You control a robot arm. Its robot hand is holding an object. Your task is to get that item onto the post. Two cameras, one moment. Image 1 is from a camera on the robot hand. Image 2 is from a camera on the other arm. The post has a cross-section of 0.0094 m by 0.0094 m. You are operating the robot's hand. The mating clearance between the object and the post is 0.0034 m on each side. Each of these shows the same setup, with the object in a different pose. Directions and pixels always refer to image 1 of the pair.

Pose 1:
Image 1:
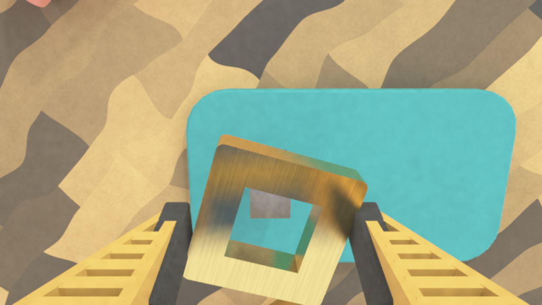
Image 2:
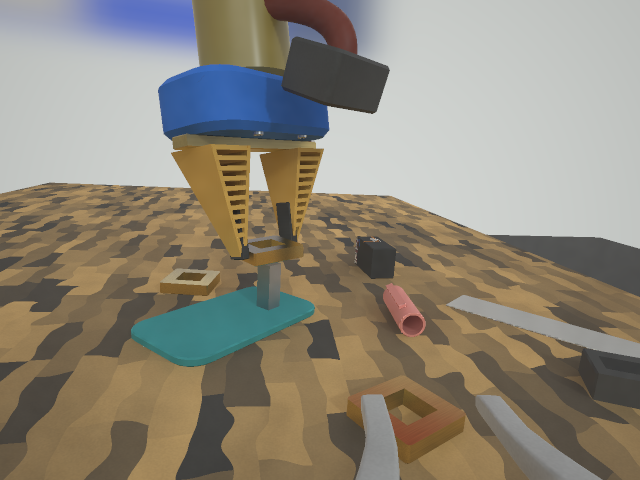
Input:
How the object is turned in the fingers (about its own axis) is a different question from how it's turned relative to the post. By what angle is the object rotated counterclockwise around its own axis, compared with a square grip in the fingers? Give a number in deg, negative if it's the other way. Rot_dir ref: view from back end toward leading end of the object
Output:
-17
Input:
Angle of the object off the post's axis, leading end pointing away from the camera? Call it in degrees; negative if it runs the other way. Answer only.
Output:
-3
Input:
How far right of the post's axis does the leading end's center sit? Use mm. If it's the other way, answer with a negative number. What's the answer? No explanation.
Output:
0.2
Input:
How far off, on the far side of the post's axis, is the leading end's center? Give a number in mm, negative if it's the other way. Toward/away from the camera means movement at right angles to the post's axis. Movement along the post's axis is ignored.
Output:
2.2
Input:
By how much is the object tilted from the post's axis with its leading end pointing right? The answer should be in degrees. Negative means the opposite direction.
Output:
-3
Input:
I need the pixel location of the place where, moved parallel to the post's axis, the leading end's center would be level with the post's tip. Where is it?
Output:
(271, 208)

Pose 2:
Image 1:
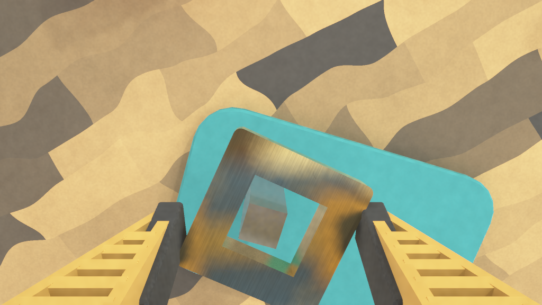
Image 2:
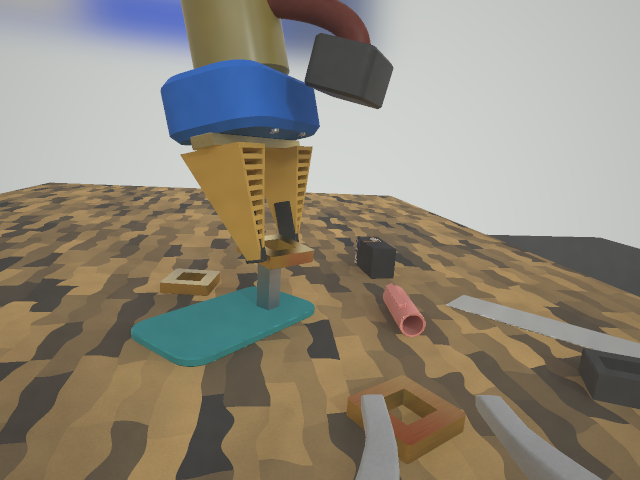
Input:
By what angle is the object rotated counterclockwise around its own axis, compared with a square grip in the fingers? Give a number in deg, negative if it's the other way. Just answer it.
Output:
-25
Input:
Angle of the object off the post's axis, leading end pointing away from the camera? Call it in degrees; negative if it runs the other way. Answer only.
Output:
6
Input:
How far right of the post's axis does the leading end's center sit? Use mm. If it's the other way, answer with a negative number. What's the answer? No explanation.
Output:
2.4
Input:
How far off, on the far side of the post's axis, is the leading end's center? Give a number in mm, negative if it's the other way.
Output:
-4.3
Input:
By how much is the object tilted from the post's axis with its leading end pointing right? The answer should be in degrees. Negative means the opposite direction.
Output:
-2
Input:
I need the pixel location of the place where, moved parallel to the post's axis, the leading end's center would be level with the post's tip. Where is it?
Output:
(272, 209)

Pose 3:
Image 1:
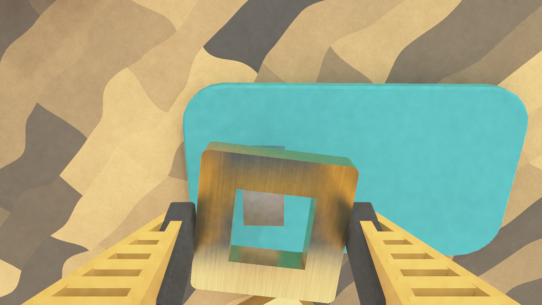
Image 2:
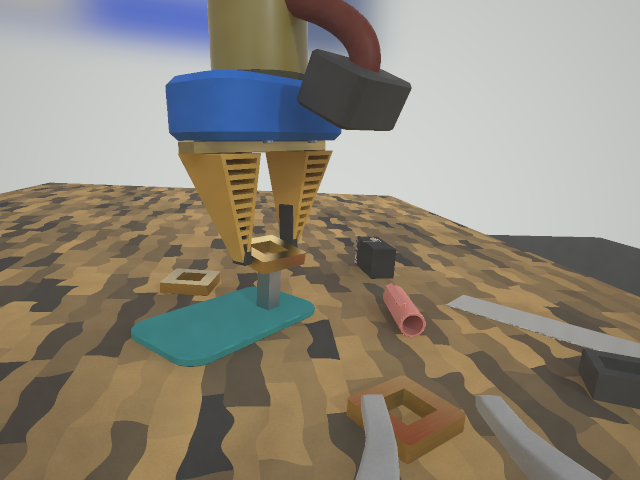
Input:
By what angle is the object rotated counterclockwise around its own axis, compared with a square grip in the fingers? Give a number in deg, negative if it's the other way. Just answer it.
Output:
-7
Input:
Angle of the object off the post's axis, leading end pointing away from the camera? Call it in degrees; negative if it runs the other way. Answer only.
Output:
8
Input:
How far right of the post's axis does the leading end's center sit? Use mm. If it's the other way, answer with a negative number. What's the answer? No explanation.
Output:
1.9
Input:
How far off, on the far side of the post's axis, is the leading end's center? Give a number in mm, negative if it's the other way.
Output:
0.1
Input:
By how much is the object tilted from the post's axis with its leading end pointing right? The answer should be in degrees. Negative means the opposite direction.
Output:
-2
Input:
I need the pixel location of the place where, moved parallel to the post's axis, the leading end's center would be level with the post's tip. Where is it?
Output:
(271, 209)

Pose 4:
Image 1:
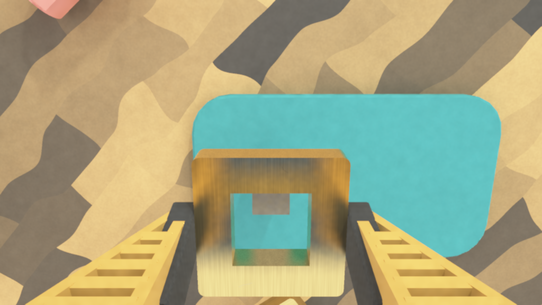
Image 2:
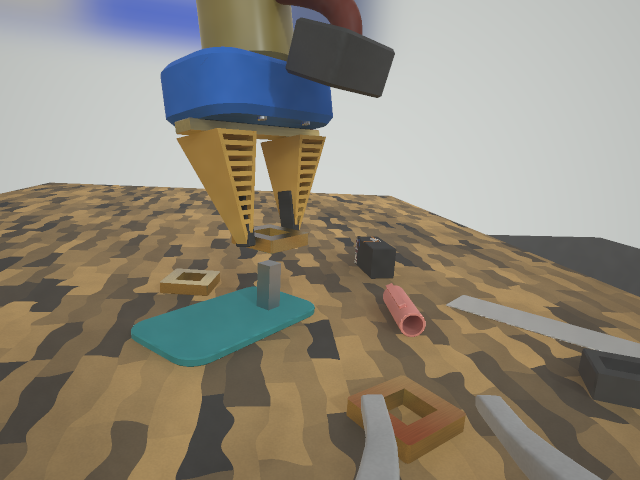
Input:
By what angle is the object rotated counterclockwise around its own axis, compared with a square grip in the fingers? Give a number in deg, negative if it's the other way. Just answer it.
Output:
0
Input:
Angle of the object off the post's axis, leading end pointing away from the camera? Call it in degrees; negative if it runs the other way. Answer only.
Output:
0
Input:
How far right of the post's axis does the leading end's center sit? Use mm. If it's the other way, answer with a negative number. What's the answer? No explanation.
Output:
0.0
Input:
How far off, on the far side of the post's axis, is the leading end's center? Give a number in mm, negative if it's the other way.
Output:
0.0
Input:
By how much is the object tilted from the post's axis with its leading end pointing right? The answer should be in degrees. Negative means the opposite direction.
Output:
0
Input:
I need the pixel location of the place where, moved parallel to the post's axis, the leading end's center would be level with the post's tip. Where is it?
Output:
(271, 197)

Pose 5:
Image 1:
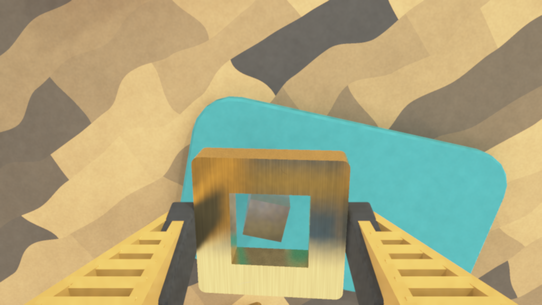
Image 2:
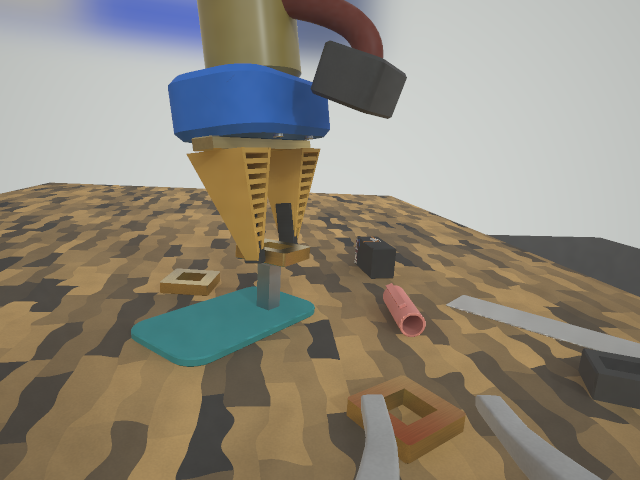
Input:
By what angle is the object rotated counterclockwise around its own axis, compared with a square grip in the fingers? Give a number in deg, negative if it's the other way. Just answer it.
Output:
0
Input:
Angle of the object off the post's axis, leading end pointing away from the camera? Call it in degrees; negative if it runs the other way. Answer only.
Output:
1
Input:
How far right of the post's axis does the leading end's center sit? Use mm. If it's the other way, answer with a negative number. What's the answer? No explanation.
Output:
1.4
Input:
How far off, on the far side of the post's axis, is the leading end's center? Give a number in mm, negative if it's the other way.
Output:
-3.3
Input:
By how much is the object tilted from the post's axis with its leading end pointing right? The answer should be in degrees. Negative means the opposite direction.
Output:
4
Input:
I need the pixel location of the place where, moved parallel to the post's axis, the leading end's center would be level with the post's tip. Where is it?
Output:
(272, 208)
